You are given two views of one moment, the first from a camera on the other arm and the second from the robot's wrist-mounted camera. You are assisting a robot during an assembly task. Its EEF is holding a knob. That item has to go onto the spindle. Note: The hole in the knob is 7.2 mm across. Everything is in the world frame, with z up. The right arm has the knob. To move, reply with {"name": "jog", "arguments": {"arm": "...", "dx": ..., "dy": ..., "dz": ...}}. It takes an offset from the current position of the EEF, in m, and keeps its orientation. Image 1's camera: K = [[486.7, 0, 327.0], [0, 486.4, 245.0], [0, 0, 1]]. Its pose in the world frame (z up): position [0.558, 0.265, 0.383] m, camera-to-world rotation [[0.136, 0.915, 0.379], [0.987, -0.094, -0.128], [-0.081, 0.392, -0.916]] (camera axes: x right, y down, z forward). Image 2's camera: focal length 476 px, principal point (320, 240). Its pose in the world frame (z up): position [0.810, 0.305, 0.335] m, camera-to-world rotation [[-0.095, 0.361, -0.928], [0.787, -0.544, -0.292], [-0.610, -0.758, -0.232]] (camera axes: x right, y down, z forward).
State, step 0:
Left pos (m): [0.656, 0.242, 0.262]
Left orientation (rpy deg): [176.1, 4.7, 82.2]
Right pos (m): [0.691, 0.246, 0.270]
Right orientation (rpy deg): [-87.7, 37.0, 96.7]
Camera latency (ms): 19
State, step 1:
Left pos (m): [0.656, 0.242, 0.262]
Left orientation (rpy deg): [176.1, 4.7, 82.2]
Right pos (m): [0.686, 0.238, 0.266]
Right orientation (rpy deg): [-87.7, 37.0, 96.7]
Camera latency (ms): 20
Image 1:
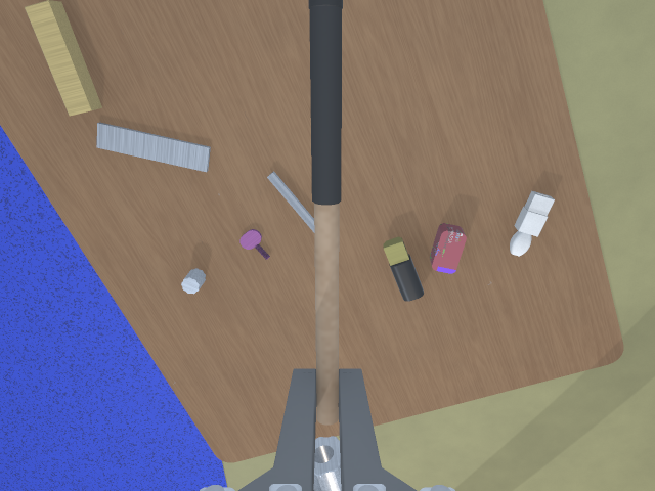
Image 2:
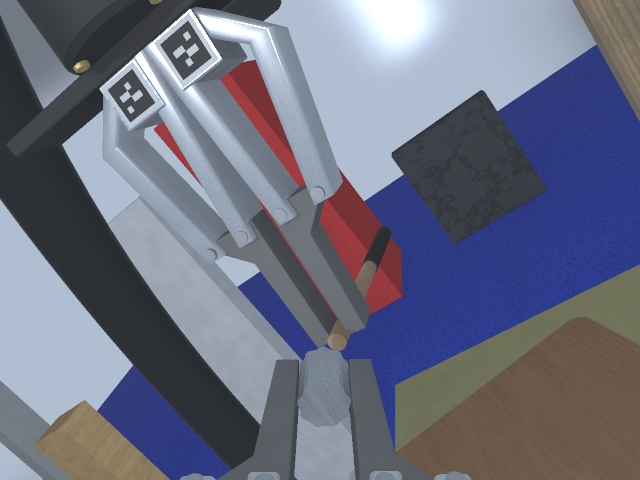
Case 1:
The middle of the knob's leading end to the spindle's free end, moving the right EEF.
{"name": "jog", "arguments": {"arm": "right", "dx": -0.013, "dy": 0.003, "dz": -0.001}}
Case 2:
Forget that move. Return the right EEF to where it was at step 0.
{"name": "jog", "arguments": {"arm": "right", "dx": 0.005, "dy": 0.008, "dz": 0.004}}
